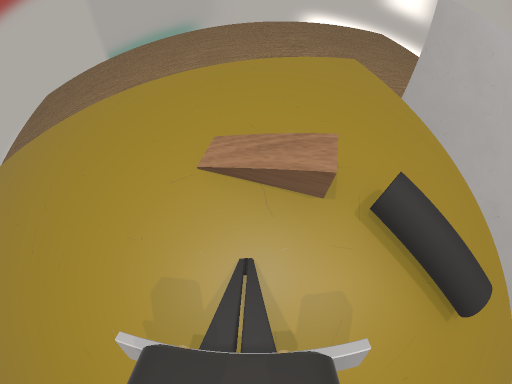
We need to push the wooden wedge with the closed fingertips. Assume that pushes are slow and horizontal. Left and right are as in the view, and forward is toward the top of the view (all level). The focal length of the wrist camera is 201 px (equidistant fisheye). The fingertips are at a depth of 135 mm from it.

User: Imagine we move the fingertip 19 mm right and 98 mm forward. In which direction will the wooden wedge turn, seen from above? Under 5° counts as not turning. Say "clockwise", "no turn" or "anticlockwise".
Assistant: clockwise

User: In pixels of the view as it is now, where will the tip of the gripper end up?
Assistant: (268, 152)

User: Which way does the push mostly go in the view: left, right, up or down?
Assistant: up

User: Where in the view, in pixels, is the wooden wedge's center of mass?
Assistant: (282, 159)

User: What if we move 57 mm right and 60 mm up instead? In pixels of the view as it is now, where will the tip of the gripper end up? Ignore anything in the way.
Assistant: (362, 226)
